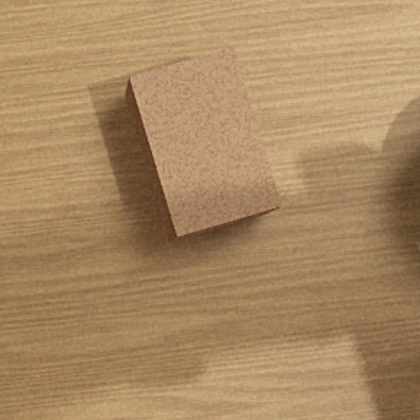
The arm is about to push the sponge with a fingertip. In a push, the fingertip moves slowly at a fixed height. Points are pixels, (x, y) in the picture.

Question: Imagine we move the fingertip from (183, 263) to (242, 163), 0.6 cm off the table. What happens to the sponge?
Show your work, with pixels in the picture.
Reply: In the picture, it goes mostly up.
The center of mass is at (200, 148). Projected to the push's height, it's at (197, 151).
The push's line passes right of the center of mass.
Pushing up, right of the center of mass, turns it counterclockwise.
Answer: It slides, and turns counterclockwise by about 25° (seen from above).
